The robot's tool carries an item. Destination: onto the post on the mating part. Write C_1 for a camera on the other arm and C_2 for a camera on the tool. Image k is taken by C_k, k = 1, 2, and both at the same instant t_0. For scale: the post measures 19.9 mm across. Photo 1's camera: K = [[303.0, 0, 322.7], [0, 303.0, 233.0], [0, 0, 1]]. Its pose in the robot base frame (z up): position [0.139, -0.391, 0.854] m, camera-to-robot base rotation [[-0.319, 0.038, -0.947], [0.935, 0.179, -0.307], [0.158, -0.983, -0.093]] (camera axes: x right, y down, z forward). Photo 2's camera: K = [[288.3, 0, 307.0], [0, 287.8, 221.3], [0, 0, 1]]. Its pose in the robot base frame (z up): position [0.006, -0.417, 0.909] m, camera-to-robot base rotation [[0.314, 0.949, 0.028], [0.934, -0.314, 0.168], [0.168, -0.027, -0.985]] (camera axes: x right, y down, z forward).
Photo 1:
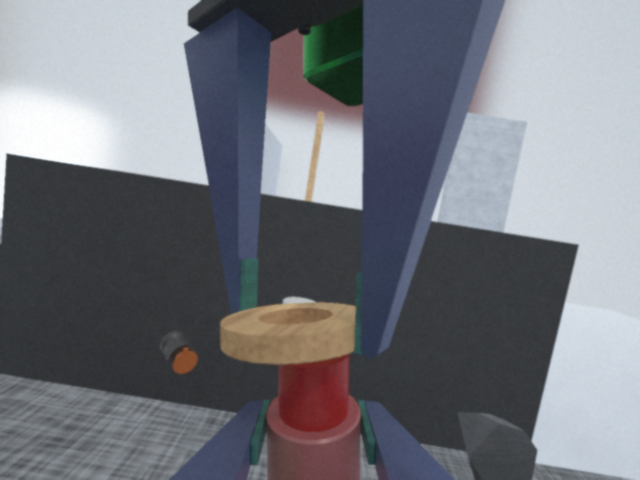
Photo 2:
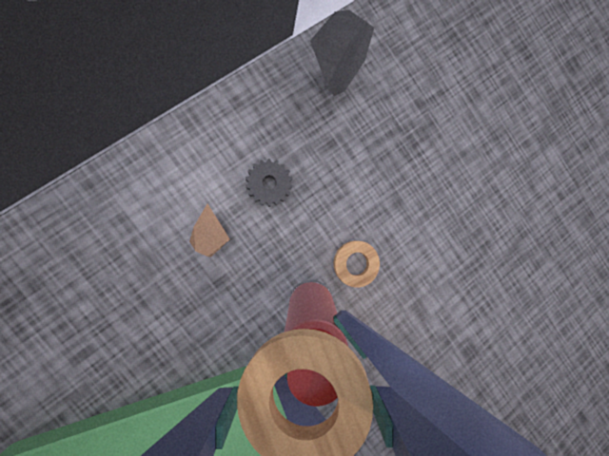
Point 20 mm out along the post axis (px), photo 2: [320, 420]
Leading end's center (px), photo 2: [305, 392]
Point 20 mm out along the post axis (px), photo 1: [313, 280]
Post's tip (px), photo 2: [317, 377]
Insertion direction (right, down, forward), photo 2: [-0.01, -0.03, 1.00]
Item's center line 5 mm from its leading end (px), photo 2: [304, 402]
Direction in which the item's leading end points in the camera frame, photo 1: [0.04, 1.00, -0.05]
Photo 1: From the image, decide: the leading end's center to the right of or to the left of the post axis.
Left
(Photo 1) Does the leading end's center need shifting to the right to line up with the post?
Yes
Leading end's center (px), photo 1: [296, 337]
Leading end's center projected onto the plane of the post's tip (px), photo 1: [296, 350]
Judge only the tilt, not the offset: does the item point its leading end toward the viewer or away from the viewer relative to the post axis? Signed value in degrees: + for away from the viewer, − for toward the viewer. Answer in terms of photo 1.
-6
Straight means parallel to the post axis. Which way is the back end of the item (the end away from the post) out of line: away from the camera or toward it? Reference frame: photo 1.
Away from the camera
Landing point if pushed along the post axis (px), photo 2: [305, 385]
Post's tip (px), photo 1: [313, 350]
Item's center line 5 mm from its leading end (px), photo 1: [296, 319]
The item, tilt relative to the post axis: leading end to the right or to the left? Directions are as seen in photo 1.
Right
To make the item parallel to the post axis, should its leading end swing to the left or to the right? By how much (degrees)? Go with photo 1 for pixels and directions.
2° left
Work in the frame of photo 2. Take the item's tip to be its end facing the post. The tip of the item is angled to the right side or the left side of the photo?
It is angled to the right side.
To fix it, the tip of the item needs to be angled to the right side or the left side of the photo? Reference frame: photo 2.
It needs to be angled to the left side.
